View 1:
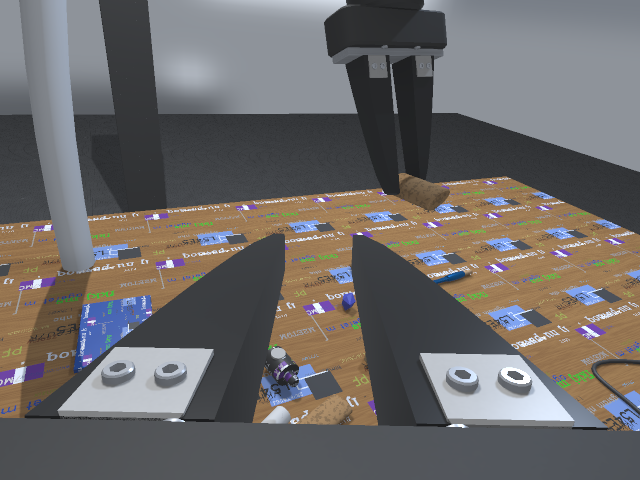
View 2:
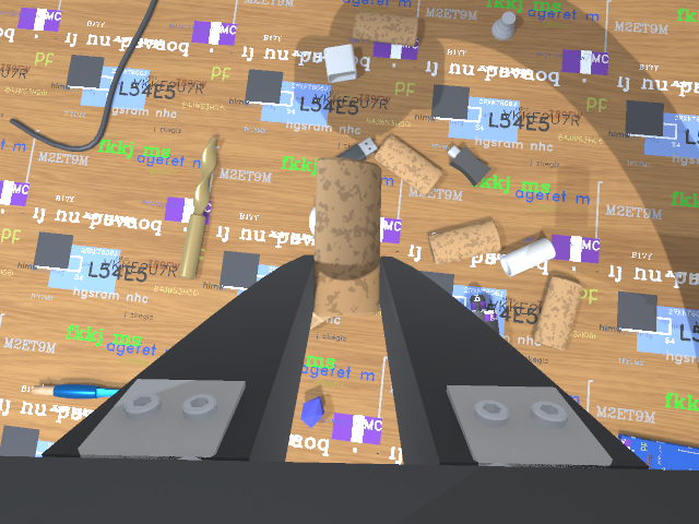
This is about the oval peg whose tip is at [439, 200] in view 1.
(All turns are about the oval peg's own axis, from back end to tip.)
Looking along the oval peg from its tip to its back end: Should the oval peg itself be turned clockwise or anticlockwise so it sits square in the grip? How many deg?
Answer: clockwise, 28°

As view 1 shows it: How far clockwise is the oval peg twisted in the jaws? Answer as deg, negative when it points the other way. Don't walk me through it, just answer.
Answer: -28
